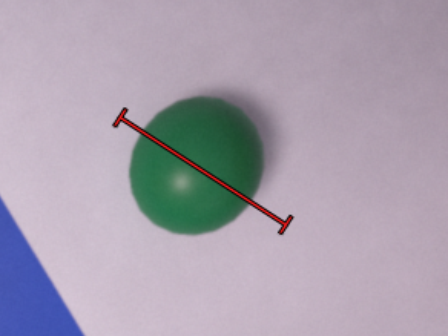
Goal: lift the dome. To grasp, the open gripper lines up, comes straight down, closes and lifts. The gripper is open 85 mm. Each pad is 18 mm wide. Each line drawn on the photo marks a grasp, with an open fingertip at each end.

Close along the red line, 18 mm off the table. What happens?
It slips out of the fingers as they lift.
